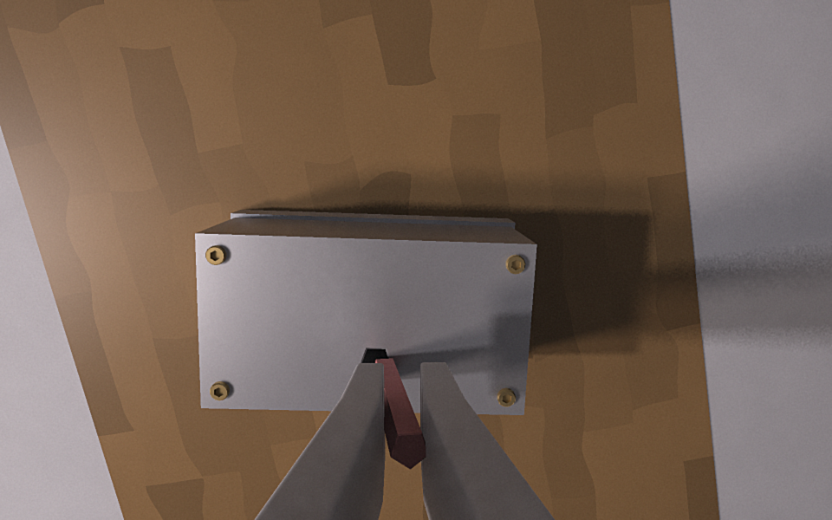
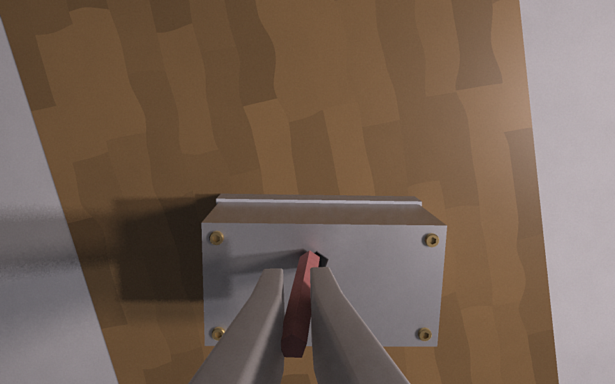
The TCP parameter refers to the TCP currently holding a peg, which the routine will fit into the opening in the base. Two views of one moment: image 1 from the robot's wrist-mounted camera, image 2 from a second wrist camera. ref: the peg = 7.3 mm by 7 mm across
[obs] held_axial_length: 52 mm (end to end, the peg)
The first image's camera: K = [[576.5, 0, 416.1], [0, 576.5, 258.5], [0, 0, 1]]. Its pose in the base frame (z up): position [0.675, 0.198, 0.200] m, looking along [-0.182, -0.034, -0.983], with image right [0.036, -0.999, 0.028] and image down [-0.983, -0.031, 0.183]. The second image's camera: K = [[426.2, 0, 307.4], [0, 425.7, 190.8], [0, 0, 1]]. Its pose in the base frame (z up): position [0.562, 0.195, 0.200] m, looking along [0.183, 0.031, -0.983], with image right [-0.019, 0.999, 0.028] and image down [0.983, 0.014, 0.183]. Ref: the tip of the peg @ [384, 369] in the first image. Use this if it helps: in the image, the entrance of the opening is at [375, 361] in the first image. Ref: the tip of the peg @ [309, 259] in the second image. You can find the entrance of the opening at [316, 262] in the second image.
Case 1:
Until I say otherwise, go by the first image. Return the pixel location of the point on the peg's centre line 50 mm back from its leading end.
[408, 445]
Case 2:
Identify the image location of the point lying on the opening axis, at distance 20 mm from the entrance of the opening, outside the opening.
[372, 390]
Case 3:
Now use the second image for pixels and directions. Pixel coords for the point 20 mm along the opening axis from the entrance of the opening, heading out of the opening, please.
[319, 284]
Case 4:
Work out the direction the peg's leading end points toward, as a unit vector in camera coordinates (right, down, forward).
[0.09, -0.27, 0.96]
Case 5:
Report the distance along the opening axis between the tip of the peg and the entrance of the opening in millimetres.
1.6 mm
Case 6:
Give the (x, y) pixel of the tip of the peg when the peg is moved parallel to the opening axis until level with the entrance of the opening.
[309, 258]
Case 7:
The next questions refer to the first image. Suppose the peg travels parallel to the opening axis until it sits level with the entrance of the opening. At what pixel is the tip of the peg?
[384, 367]
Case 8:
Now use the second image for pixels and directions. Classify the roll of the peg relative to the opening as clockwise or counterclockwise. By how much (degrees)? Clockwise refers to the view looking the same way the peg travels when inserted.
Counterclockwise, 2 degrees
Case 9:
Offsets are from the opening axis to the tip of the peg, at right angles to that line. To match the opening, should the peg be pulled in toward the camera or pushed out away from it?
Pushed out
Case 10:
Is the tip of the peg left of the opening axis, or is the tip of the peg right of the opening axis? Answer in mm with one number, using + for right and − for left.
-2.2
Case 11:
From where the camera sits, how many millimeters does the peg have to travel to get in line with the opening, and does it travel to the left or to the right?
2.2 mm, to the right
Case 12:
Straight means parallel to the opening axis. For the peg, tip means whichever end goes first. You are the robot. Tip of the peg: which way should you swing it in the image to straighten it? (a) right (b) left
b
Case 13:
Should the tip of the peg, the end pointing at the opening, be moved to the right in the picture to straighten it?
No
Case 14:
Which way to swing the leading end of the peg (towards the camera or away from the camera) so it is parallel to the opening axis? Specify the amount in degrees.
Away, 4 degrees
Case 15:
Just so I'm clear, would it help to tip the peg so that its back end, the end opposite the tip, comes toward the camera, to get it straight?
Yes
